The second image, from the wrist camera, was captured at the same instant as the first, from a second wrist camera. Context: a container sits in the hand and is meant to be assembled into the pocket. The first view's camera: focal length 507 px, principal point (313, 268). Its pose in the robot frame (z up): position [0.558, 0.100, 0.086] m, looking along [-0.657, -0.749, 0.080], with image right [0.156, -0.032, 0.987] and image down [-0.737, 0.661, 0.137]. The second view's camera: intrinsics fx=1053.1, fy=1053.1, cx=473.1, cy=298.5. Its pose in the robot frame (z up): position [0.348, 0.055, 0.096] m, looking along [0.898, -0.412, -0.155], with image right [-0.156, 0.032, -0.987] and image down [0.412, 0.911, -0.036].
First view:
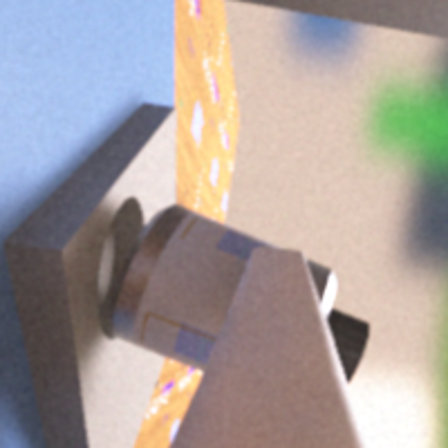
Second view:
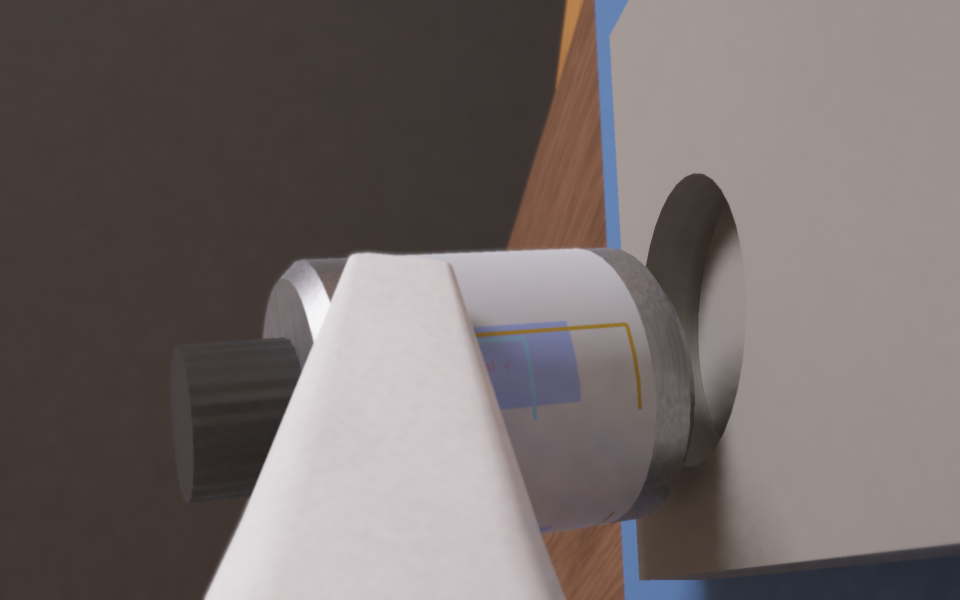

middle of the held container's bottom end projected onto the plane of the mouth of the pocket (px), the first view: (114, 263)
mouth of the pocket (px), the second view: (686, 319)
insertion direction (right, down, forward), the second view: [0.99, 0.04, 0.15]

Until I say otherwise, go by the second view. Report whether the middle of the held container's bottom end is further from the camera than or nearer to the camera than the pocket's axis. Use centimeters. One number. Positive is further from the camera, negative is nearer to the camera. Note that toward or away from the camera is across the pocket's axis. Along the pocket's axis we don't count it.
0.41

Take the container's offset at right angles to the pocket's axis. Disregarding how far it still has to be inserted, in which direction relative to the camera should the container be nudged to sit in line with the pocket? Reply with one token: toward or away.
toward
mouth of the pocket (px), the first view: (124, 268)

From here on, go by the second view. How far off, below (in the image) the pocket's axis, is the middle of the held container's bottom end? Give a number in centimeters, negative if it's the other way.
0.82
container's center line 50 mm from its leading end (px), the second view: (237, 418)

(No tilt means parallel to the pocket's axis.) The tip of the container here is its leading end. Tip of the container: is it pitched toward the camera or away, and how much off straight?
Away, 14°

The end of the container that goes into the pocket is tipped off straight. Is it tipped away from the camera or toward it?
away

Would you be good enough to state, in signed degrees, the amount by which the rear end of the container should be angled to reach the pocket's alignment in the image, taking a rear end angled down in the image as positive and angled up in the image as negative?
-6°
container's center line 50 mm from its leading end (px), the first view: (333, 345)
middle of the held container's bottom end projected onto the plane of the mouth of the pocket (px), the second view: (673, 382)
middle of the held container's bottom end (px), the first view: (141, 267)
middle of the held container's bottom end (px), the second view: (625, 381)
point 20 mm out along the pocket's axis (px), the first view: (202, 278)
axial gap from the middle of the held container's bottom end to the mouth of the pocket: 0.65 cm
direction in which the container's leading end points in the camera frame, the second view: [0.92, -0.05, 0.39]

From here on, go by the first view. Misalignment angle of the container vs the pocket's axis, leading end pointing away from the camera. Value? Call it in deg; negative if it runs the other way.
0

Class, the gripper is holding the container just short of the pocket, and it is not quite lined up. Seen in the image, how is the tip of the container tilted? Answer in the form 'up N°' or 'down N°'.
up 15°

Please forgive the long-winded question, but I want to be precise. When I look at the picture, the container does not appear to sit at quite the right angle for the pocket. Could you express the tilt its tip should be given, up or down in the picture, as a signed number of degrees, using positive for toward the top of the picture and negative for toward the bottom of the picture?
-15°
